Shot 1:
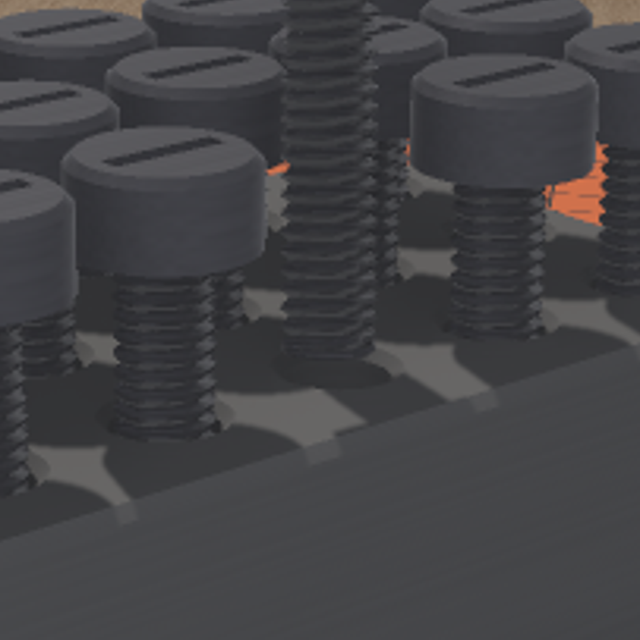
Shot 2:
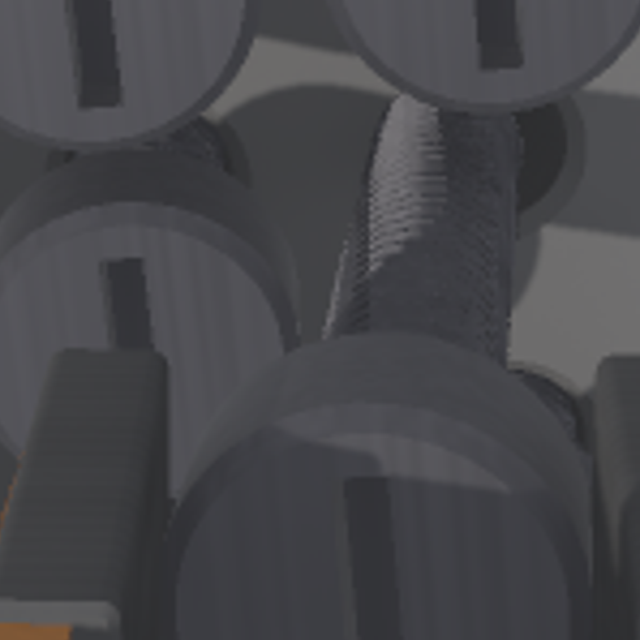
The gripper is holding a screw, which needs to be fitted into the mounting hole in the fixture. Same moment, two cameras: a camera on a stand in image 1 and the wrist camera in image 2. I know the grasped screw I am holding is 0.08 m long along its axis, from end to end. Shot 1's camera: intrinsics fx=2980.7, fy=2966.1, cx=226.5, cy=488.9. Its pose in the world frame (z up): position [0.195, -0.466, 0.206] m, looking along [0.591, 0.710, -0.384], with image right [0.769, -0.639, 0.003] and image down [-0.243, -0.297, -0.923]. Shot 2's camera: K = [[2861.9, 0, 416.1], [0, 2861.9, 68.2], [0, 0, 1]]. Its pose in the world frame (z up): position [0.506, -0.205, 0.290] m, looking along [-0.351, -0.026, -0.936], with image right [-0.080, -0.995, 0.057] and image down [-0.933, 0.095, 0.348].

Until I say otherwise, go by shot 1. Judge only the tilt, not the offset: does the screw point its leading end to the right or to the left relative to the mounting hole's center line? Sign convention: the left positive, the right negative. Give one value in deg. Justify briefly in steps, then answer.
Leading end at (328, 351)
30 mm back along its center line: (329, 104)
If it were straight, that would be at (332, 111)
The difference has a component of 3.0 px to the left
At about 8.48 px/mm, that's 3.0 / 8.48 = 0.4 mm
Its tail end leans asin(0.4 / 30) = 1° that way, so its leading end points to the right
Answer: -1
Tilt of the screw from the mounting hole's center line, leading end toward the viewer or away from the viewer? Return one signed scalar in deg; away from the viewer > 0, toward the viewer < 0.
-8
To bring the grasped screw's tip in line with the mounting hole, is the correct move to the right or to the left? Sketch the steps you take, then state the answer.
Leading end at (328, 351), mounting hole at (337, 366)
Gap along the axis ≈ 0.8 mm
Pushed straight in, it lands at (328, 357)
Its miss has a component of 9.2 px to the left
Scale that way ≈ 8.28 px/mm
Offset = 9.2 / 8.28 = 1.1 mm
Answer: Right
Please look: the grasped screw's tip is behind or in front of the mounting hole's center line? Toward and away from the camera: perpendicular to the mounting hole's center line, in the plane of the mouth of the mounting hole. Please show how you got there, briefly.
Shot 1: leading end at (328, 351), mounting hole at (337, 366)
Shot 2: leading end at (447, 145), mounting hole at (484, 151)
Let g be the gap along the axis, d the offset away from shot 1's camera, and s the offset to the right in shot 1
s ≈ -1.1 mm
In shot 1 it looks 1.8 mm out along the axis: 0.94 g + 0.34 d = 1.8
In shot 2 it looks -1.0 mm out along the axis: 0.38 g - 0.7 d - 0.61 s = -1.0
Solving: g = 0.9 mm, d = 2.9 mm
Answer: Behind
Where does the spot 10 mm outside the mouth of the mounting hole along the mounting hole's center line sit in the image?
(338, 287)
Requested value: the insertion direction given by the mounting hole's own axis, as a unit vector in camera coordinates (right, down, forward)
[0.00, 0.92, 0.38]
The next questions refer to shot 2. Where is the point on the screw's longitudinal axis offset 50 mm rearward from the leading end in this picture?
(407, 392)
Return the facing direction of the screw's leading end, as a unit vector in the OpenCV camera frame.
[0.06, -0.28, 0.96]
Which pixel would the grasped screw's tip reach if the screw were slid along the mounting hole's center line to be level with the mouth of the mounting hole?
(446, 141)
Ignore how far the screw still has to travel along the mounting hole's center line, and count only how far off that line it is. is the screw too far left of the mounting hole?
yes
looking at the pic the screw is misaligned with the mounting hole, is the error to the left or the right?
to the left
